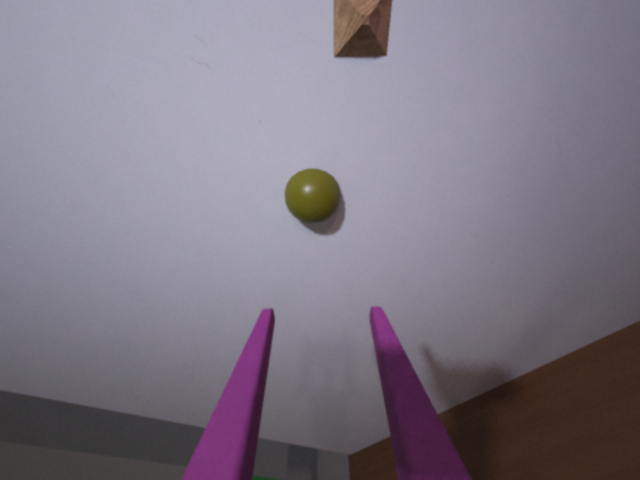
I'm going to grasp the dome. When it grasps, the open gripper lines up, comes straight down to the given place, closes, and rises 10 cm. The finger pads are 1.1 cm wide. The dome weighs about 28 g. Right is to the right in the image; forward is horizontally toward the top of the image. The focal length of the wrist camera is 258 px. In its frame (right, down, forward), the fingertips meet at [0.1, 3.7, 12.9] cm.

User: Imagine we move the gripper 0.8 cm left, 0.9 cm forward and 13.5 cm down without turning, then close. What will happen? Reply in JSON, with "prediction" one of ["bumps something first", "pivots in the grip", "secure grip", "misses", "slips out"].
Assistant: {"prediction": "slips out"}

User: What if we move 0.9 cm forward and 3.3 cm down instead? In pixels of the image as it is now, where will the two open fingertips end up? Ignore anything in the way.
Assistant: [280, 257] and [362, 256]

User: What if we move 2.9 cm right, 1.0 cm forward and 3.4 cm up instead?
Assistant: [336, 372] and [465, 370]

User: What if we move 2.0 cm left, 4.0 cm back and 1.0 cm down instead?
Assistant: [251, 341] and [327, 340]

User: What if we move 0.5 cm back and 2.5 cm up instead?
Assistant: [267, 367] and [377, 365]
